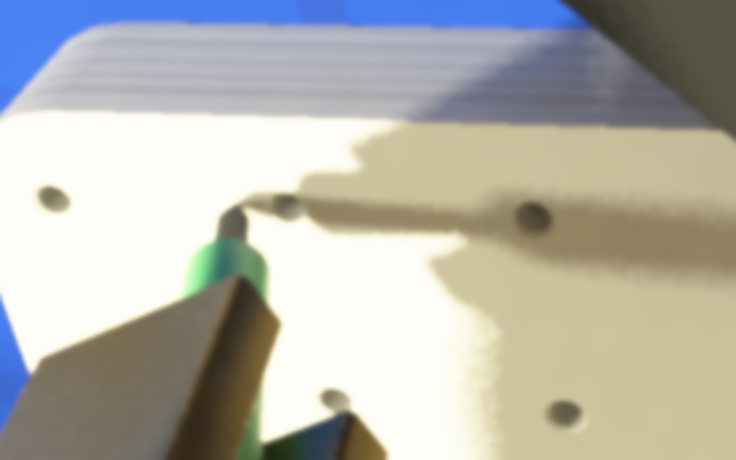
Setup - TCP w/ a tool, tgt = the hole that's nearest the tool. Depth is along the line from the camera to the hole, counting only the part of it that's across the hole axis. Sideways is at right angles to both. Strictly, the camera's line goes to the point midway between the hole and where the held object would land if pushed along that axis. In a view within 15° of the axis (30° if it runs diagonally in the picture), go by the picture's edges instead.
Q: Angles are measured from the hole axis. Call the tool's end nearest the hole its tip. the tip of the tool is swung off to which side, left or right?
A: left
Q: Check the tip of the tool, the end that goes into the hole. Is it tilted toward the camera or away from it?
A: Away from it
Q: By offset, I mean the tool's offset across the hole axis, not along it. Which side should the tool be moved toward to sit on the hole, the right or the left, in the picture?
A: right
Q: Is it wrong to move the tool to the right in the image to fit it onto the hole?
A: No
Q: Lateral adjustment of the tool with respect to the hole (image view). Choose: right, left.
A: Right
